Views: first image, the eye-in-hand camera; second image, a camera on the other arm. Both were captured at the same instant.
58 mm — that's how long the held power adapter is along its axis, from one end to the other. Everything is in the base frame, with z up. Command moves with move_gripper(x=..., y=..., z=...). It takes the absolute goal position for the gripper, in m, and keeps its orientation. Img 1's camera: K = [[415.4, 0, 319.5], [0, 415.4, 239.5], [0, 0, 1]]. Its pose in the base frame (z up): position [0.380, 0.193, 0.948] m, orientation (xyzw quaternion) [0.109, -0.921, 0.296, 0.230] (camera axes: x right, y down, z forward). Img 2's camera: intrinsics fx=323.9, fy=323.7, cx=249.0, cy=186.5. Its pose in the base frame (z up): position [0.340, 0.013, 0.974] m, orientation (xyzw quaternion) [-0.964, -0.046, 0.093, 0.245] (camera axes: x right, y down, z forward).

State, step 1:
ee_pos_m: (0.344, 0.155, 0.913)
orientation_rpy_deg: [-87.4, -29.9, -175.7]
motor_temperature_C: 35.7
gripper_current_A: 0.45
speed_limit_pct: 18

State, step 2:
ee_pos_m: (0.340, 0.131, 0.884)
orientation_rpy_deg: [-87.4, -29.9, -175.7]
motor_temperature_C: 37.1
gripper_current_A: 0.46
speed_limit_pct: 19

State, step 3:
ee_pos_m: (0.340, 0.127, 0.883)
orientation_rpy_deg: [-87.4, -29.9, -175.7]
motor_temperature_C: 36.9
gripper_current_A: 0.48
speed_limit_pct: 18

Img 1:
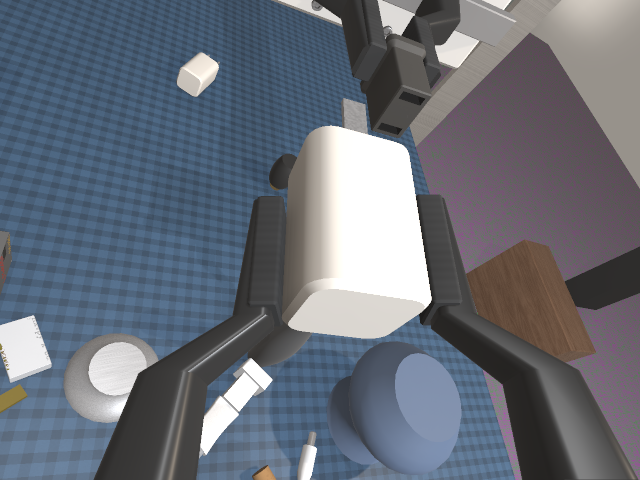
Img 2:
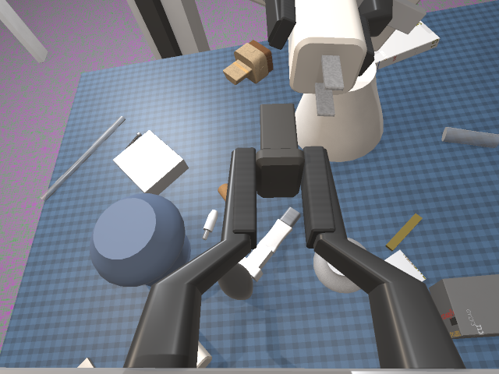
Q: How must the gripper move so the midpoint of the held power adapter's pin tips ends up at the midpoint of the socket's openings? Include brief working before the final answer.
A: Now at (0.340, 0.127, 0.883)
Move by (-0.018, -0.012, 0.003)
x: 0.340 - 0.018 = 0.322
y: 0.127 - 0.012 = 0.115
z: 0.883 + 0.003 = 0.886
So: move_gripper(x=0.322, y=0.115, z=0.886)

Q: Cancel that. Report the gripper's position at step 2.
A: (0.340, 0.131, 0.884)
